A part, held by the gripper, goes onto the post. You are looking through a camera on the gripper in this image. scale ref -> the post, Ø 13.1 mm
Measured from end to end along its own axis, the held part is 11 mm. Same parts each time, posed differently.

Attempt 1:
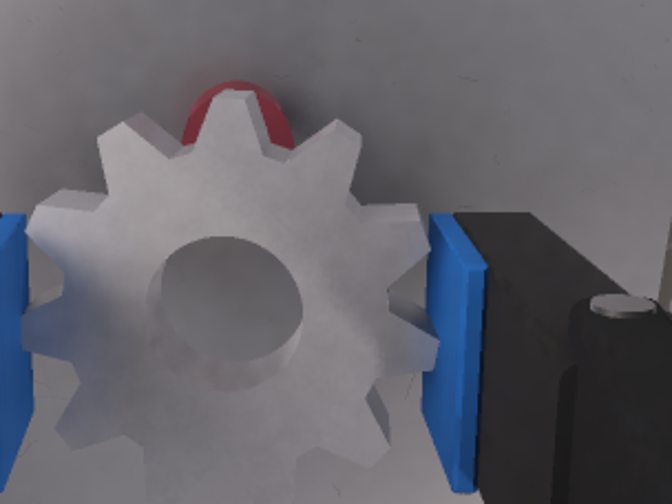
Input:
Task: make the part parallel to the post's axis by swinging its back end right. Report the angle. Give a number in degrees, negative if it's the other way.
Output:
5.9
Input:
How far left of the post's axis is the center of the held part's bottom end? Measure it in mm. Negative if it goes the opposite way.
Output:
0.5
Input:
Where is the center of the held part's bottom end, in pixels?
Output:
[234, 290]
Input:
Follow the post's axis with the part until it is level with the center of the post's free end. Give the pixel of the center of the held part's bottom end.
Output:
[233, 264]
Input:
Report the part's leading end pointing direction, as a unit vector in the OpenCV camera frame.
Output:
[0.10, -0.20, 0.97]

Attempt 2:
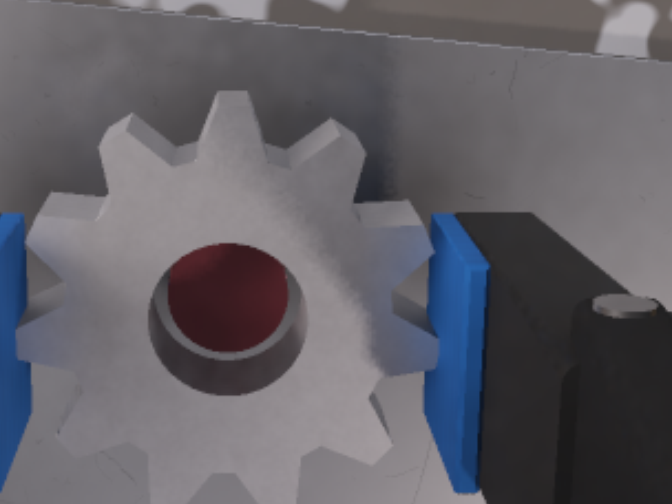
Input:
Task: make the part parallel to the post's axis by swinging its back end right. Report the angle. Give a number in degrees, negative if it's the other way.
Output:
-0.1
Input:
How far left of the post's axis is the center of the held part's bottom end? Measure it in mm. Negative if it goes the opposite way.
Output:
0.0
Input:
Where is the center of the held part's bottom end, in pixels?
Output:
[227, 289]
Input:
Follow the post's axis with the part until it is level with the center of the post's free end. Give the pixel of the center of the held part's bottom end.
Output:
[227, 289]
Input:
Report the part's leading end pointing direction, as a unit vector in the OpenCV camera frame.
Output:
[0.00, -0.26, 0.96]

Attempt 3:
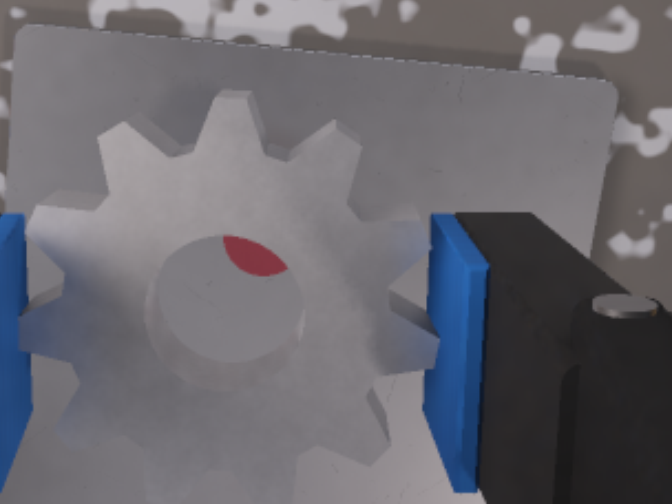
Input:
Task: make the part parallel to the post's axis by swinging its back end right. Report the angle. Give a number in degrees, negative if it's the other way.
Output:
4.0
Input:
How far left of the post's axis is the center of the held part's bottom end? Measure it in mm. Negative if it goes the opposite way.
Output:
5.4
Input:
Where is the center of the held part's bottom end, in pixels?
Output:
[231, 290]
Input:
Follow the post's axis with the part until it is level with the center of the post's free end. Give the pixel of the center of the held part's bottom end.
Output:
[230, 159]
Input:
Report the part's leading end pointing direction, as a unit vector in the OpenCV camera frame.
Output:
[0.07, -0.20, 0.98]
